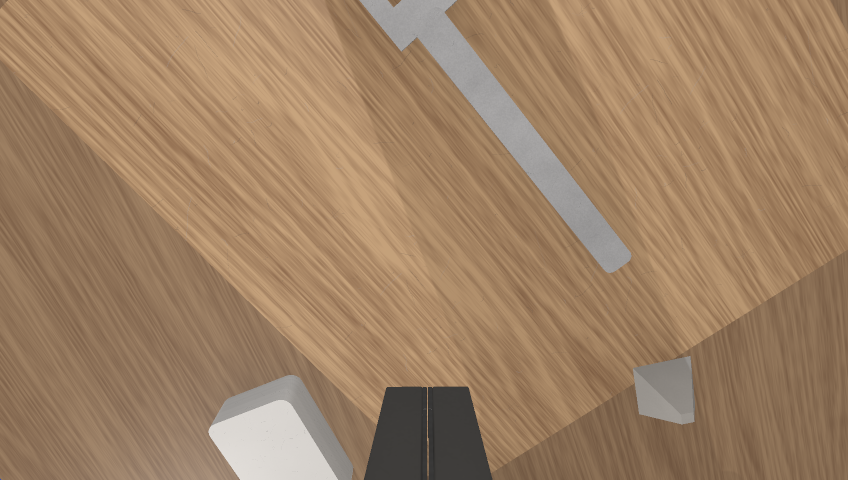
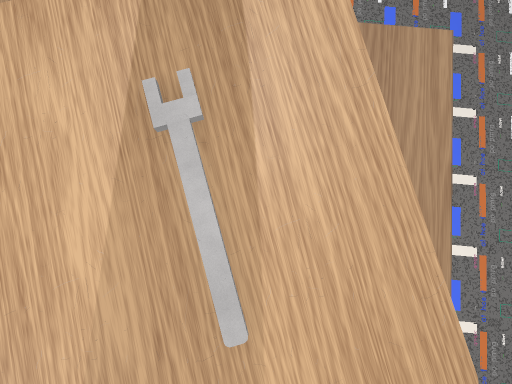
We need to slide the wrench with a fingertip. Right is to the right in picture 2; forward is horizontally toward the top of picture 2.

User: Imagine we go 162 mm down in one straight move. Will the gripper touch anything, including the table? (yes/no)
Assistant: no
